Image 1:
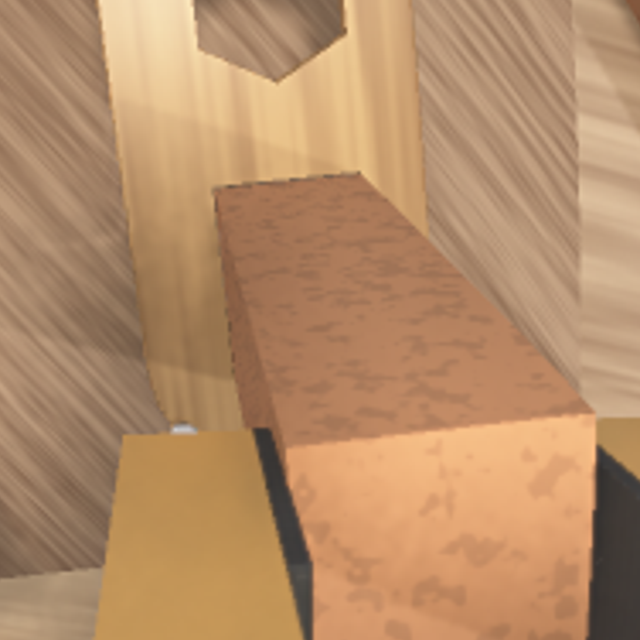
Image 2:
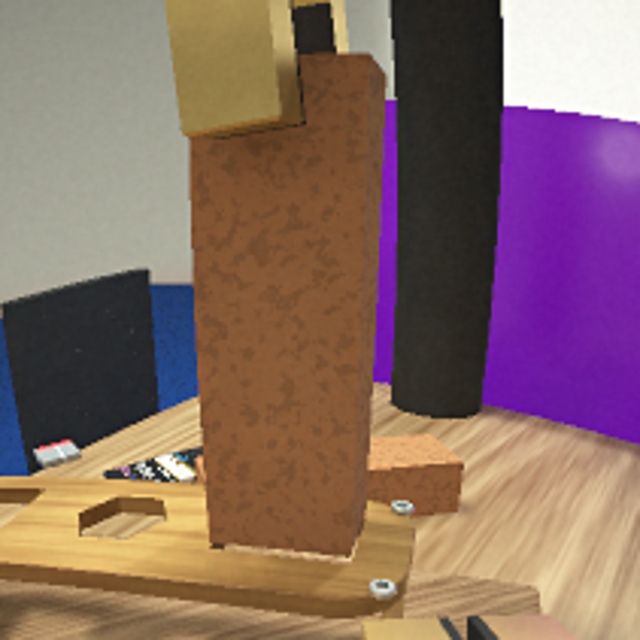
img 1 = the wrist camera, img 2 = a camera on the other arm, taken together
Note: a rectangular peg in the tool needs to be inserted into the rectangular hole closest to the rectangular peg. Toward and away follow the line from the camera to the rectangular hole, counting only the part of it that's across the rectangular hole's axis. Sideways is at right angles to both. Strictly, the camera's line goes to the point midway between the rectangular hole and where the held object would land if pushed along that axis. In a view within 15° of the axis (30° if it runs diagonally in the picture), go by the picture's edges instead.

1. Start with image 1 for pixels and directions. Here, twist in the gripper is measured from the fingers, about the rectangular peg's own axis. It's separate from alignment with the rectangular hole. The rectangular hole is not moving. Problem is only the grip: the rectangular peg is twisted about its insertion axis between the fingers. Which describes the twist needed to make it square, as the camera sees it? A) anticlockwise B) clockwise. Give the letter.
B
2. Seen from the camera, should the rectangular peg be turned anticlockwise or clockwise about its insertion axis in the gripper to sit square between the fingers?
Clockwise
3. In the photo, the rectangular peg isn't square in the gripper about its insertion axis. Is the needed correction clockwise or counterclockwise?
Clockwise
